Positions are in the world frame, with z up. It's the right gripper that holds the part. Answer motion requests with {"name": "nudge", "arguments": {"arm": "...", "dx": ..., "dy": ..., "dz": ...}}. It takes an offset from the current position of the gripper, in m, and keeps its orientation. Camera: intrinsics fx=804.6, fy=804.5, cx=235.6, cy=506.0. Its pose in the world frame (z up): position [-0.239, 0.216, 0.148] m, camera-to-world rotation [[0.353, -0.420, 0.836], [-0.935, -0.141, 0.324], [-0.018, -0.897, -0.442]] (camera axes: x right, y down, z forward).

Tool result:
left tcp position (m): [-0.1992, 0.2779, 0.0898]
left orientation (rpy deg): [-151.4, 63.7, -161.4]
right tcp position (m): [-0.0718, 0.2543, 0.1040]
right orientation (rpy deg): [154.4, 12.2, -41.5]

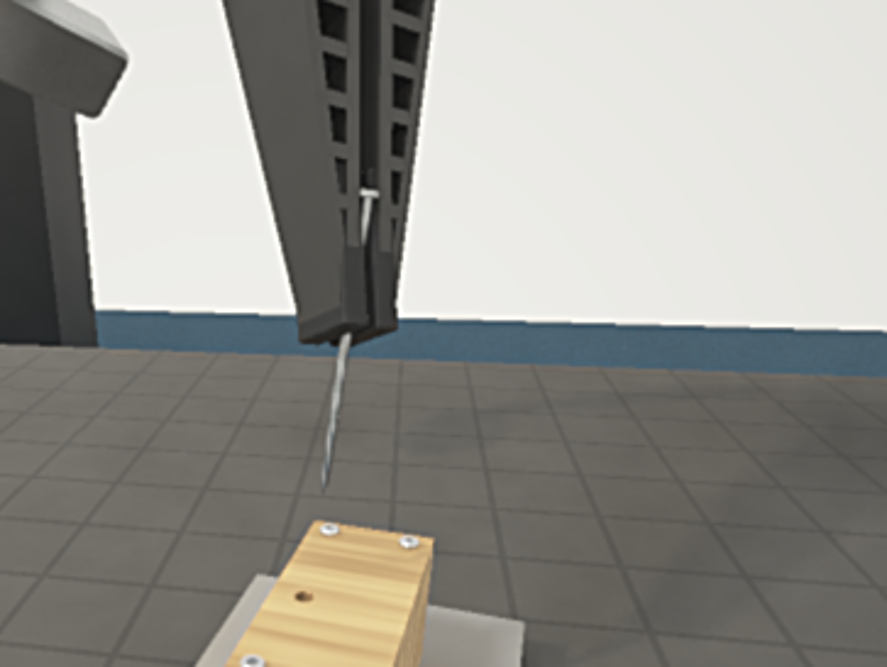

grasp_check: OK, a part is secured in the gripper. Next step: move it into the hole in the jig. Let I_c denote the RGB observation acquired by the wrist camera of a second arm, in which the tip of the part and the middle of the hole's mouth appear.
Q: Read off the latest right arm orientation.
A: [154.4, 12.2, -41.5]

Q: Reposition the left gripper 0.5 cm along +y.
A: {"name": "nudge", "arguments": {"arm": "left", "dx": 0.0000, "dy": 0.0050, "dz": 0.0000}}

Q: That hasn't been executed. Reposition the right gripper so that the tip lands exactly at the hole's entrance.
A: {"name": "nudge", "arguments": {"arm": "right", "dx": -0.0088, "dy": 0.0012, "dz": -0.0220}}
